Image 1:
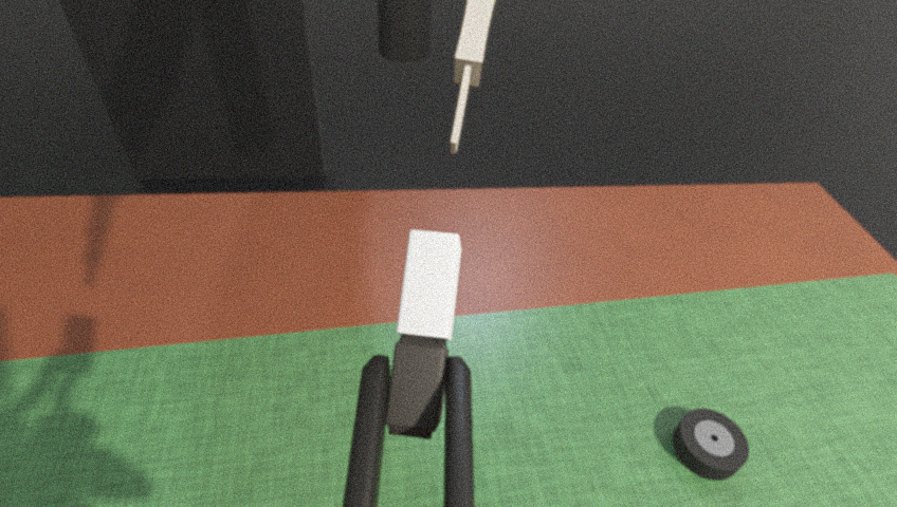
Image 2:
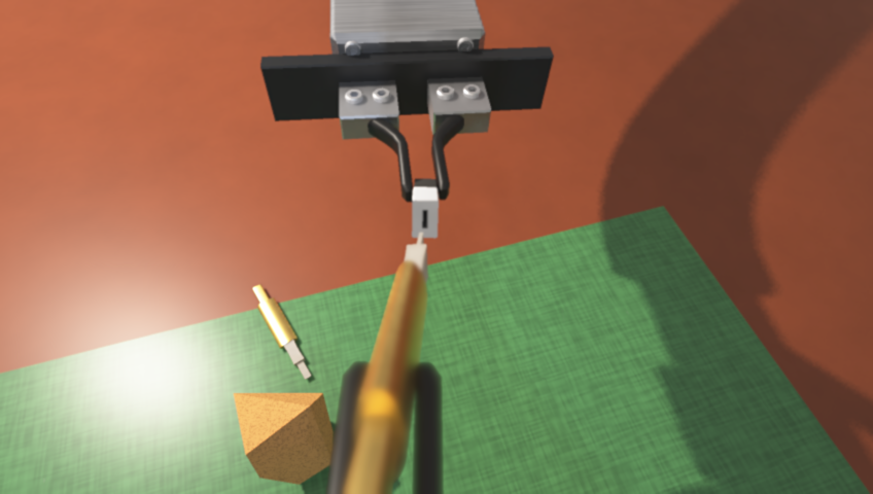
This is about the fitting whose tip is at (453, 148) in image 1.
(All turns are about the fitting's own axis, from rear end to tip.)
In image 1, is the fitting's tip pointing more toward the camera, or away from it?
Toward
